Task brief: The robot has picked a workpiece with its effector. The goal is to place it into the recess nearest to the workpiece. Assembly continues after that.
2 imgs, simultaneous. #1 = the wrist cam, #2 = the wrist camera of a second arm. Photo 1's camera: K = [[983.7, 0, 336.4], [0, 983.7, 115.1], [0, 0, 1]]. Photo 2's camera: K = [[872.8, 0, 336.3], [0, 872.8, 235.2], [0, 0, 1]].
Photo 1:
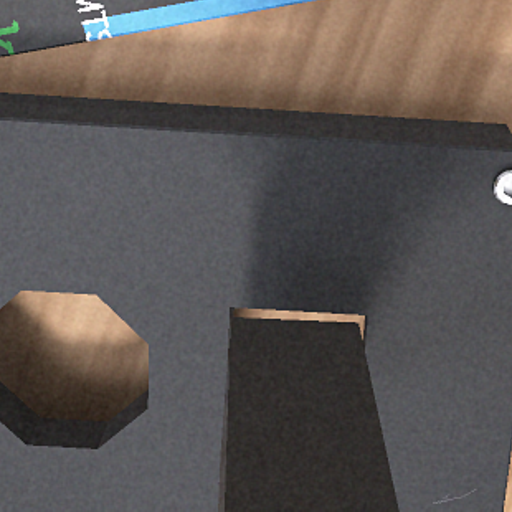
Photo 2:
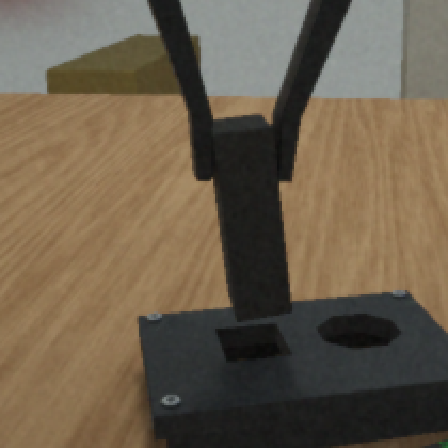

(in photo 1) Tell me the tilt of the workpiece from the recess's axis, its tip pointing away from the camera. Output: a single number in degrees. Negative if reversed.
0
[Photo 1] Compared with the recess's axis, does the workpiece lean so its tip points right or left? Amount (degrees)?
Left, 5 degrees
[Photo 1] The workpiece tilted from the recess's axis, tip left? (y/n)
Yes
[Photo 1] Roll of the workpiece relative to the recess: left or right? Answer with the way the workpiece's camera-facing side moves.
Right
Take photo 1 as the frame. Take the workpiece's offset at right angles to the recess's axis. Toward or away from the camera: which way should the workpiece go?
Away from the camera
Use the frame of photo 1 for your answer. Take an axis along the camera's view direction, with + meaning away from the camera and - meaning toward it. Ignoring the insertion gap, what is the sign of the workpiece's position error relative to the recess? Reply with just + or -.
-
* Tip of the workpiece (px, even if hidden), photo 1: [288, 389]
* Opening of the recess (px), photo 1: [294, 385]
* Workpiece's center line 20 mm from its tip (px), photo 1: [294, 483]
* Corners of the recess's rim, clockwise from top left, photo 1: [229, 307], [367, 315], [356, 460], [224, 452]
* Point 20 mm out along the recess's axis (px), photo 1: [287, 464]
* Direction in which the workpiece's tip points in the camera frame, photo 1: [-0.09, -0.30, 0.95]
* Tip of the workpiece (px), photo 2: [259, 304]
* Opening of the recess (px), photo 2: [252, 341]
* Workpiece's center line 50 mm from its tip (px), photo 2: [241, 152]
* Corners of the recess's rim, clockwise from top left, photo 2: [215, 329], [275, 322], [292, 354], [226, 362]
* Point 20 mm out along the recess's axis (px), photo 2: [251, 286]
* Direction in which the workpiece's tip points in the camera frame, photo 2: [0.08, 0.94, 0.33]
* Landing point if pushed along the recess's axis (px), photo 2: [260, 354]
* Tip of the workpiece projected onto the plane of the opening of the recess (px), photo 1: [294, 326]
